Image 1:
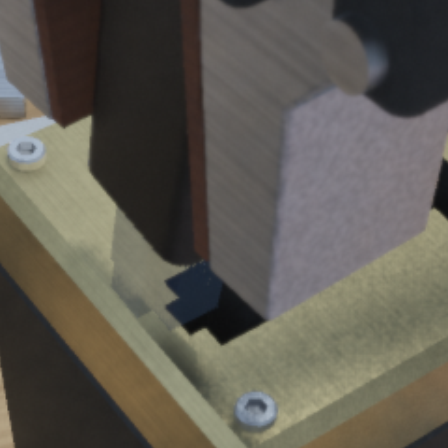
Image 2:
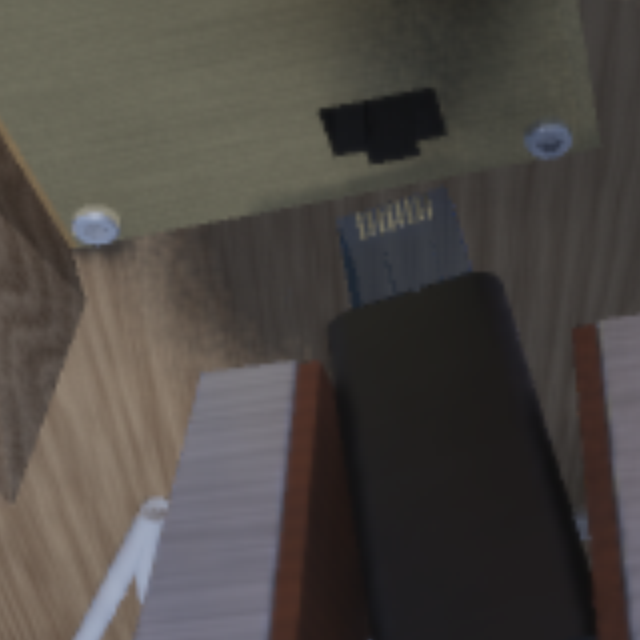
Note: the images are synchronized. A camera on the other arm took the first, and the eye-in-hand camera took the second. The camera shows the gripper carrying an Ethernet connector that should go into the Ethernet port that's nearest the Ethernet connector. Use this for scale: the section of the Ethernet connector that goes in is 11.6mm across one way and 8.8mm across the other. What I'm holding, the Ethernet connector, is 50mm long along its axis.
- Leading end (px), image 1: (163, 283)
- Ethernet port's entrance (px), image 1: (215, 300)
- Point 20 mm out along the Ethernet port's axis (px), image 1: (223, 173)
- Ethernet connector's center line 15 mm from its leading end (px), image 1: (179, 193)
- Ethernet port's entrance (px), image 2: (383, 122)
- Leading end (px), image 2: (399, 222)
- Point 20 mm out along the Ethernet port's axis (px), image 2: (390, 275)
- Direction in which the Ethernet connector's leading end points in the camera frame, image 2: [-0.21, -0.59, 0.78]
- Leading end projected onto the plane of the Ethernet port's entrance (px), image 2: (396, 171)
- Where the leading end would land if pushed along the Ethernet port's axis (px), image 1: (163, 325)
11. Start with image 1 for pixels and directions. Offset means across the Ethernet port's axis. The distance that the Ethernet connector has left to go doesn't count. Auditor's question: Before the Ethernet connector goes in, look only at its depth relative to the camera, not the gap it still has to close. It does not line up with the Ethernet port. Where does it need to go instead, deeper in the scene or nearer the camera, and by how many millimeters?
Deeper in the scene, 4.2 mm
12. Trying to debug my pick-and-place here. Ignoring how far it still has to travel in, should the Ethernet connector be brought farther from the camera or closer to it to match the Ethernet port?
Farther
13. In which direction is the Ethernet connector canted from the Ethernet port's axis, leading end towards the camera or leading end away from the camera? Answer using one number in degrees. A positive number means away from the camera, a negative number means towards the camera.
5
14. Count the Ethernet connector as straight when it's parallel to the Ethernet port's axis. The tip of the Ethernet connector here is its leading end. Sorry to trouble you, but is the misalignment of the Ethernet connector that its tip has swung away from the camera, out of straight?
Yes
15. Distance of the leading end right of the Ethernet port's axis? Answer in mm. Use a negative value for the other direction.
-6.2
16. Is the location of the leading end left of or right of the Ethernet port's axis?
Left
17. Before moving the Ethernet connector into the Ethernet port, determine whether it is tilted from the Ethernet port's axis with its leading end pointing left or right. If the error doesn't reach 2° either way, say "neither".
Left
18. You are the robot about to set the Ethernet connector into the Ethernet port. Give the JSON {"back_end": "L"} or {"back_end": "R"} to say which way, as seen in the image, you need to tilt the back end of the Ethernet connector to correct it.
{"back_end": "L"}
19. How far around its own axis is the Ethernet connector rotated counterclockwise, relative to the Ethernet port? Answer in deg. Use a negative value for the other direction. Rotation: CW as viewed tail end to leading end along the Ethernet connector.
2
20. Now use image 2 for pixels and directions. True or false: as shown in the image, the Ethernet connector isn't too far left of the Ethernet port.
True
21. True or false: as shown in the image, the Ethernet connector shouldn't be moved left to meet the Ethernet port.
False
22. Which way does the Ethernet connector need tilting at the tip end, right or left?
Right
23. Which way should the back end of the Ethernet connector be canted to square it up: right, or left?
It should be canted left.
